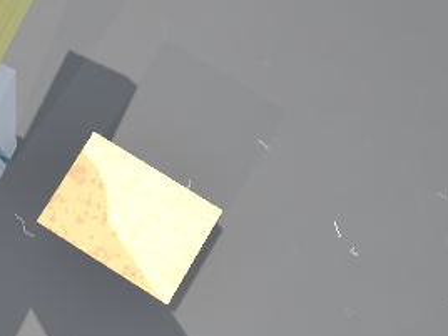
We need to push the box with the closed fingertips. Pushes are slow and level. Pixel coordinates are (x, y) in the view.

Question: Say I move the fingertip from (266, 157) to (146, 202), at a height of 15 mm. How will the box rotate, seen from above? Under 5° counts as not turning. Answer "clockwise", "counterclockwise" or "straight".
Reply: straight
